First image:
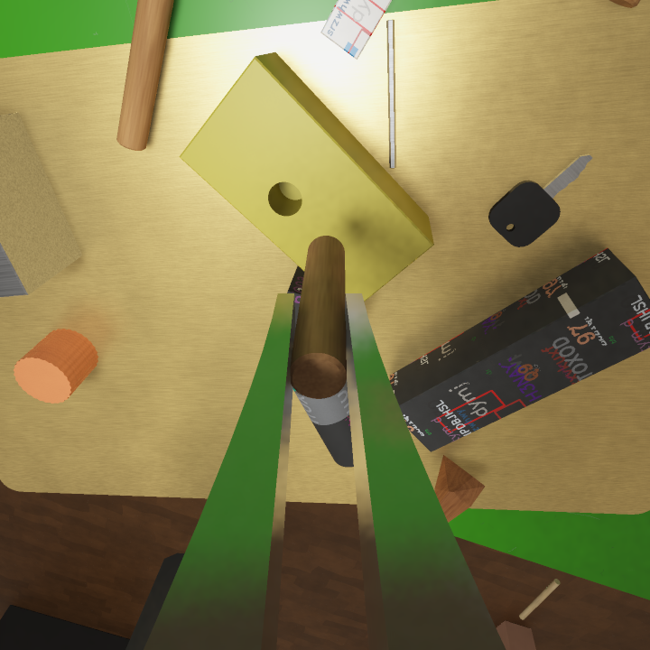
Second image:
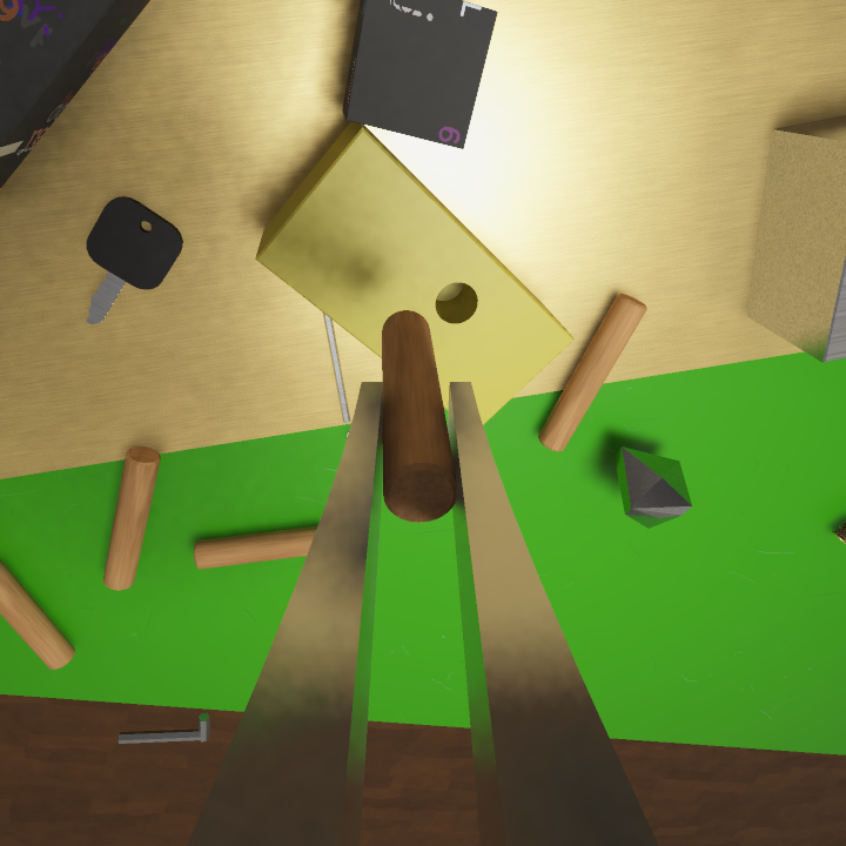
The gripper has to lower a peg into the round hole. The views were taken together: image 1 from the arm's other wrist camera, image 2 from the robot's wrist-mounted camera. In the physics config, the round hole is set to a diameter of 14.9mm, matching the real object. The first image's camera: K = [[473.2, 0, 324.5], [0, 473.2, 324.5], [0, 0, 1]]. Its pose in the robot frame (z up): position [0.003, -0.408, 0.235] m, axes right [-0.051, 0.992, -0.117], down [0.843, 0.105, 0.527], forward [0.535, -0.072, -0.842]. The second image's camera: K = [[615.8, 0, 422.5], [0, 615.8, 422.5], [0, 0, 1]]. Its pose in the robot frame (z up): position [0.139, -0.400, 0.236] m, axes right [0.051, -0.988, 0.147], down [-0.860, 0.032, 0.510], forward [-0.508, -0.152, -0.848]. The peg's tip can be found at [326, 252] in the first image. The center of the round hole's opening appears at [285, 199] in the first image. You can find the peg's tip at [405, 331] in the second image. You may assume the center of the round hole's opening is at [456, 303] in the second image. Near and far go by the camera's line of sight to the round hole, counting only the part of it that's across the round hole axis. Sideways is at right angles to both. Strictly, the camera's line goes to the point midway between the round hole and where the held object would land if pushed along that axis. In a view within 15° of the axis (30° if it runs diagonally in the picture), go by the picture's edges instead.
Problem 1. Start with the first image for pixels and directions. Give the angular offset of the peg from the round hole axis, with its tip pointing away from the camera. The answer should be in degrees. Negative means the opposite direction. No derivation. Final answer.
+2

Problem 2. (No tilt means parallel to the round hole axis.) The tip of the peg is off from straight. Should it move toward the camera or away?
toward

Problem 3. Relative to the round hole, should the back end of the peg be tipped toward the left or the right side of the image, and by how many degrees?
Toward the left side, 4 degrees

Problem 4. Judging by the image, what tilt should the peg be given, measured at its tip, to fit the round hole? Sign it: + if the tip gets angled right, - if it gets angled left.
4°
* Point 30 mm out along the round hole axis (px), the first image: [270, 223]
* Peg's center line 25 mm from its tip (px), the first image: [324, 283]
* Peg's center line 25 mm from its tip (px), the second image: [409, 372]
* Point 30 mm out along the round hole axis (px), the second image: [476, 337]
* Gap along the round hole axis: 38.4 mm
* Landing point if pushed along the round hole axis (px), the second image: [391, 287]
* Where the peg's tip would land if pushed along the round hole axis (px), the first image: [336, 216]

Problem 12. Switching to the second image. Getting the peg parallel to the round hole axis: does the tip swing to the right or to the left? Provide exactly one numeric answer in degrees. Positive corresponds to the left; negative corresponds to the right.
+5
